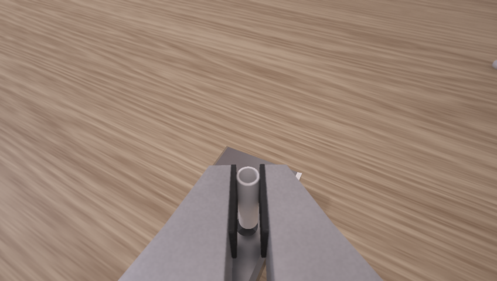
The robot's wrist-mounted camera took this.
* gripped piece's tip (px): [248, 220]
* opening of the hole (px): [246, 225]
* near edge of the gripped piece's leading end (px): [248, 229]
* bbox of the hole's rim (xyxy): [235, 215, 257, 236]
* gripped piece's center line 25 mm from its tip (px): [248, 181]
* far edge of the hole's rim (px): [246, 215]
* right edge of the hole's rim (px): [257, 225]
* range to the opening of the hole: 11.2 cm
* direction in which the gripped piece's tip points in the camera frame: [0.00, 0.69, 0.72]
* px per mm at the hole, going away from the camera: 2.4
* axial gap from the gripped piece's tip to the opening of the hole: 4.9 mm
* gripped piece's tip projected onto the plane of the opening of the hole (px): [248, 226]

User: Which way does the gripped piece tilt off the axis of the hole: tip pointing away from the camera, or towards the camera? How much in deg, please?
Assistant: 0°

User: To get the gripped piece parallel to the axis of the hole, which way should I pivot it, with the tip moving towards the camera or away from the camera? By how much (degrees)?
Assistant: 0°

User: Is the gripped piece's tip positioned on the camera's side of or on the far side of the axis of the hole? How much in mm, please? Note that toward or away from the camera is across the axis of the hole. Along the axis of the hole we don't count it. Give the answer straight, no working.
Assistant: camera's side, 0.2 mm
